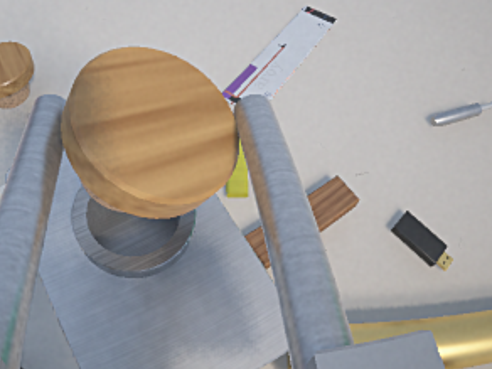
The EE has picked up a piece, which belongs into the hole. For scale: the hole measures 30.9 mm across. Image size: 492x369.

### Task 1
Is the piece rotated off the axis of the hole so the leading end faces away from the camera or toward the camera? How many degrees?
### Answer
Away, 6°
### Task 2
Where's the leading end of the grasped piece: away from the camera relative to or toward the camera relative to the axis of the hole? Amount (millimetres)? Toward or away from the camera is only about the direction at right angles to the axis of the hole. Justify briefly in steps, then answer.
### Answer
Leading end at (121, 169), hole at (133, 211)
Gap along the axis ≈ 25.3 mm
Pushed straight in, it lands at (128, 205)
Its miss has a component of 6.7 px away from the camera
Scale that way ≈ 2.77 px/mm
Offset = 6.7 / 2.77 = 2.4 mm
Answer: Away, 2.4 mm
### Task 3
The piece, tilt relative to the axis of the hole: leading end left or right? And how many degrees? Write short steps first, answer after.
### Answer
Leading end at (121, 169)
20 mm back along its center line: (148, 133)
If it were straight, that would be at (114, 129)
The difference has a component of 32.8 px right
At about 4.15 px/mm, that's 32.8 / 4.15 = 7.9 mm
Its rear end leans asin(7.9 / 20) = 23° that way, so its leading end points left
Answer: Left, 23°
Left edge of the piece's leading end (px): (77, 169)
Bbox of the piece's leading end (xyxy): [77, 129, 163, 212]
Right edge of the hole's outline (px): (179, 202)
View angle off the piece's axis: 32°
